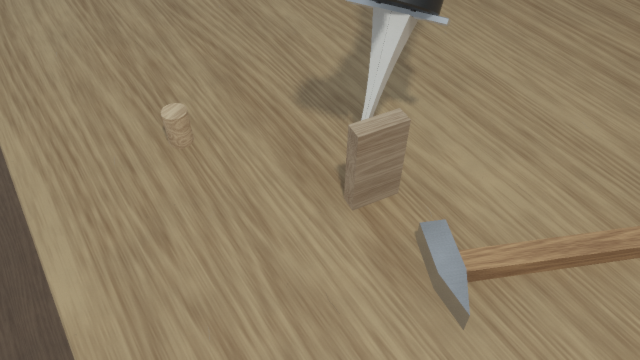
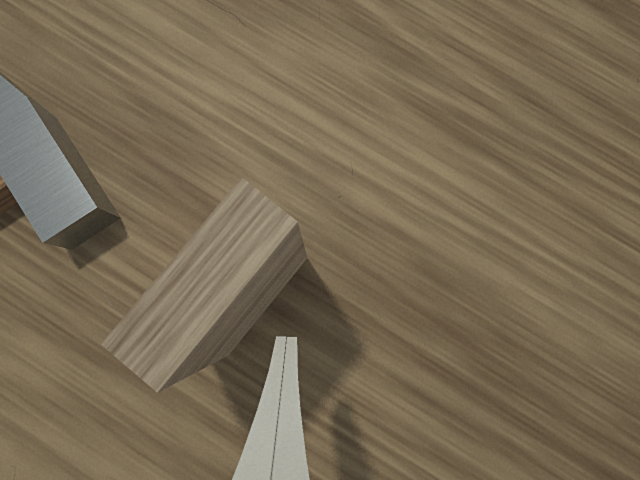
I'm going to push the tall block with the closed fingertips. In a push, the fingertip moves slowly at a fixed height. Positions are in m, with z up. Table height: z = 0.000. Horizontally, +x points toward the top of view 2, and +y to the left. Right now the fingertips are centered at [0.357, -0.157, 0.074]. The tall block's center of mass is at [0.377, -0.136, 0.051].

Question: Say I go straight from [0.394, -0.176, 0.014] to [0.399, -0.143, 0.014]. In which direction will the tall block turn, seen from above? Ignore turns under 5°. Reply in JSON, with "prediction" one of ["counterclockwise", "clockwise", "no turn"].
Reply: {"prediction": "counterclockwise"}
